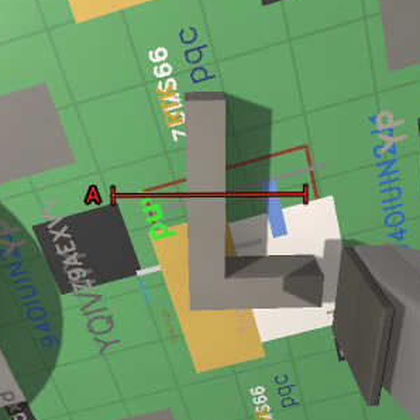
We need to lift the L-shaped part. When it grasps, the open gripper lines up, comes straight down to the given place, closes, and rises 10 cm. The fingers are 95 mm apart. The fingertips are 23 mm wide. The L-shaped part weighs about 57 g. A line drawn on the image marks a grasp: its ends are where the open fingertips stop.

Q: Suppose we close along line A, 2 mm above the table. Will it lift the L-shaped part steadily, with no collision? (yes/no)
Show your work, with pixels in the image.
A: Open fingertips: (113, 195) and (305, 194)
Way in: clear.
The fingers overlap it by 22 mm from their tips.
Width at the pads: 17 mm
Once gripped, the pads press on it head-on.
Weight: about 57 g
Center of mass: (226, 230), 18 mm horizontally from the middle of where it's gripped
The pads can hold that.
Answer: yes
